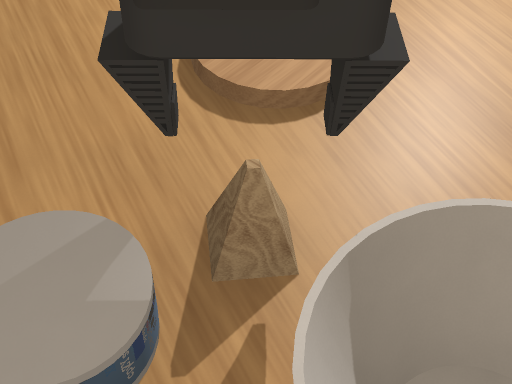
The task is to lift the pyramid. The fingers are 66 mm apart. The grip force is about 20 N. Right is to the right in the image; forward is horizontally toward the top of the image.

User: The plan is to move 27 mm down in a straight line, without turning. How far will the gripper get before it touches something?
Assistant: All the way
